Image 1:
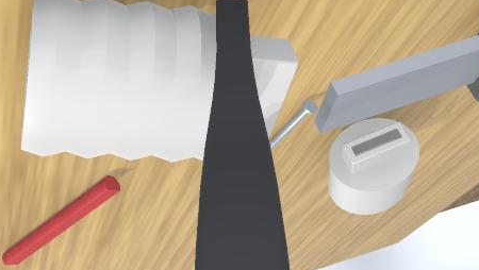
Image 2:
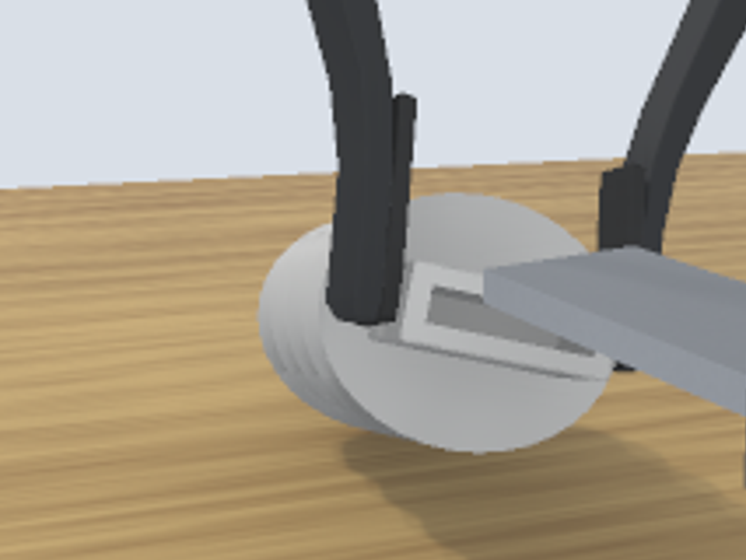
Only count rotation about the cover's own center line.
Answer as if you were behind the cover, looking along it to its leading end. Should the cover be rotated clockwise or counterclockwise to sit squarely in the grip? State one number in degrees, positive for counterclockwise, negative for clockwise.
-2
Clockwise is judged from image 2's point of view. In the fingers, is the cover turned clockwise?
yes
